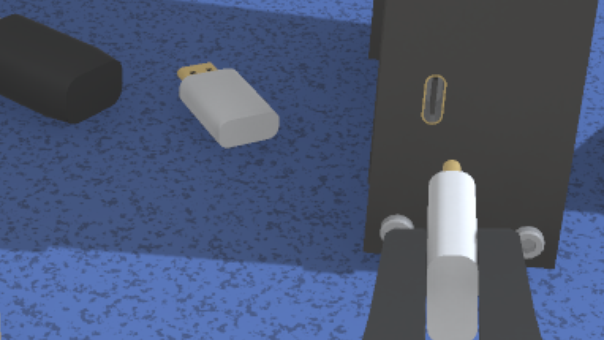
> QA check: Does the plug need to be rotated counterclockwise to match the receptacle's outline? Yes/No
No

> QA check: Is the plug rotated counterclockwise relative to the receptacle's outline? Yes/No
Yes

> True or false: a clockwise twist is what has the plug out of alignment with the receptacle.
False

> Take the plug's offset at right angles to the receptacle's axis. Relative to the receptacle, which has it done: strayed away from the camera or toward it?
toward

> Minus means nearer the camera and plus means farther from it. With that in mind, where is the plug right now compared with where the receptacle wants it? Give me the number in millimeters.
-4 mm

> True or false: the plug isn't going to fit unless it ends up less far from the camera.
False

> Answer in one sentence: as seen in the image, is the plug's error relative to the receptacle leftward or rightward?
Its error is rightward.

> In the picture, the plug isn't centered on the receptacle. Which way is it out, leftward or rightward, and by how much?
Rightward, 3 mm
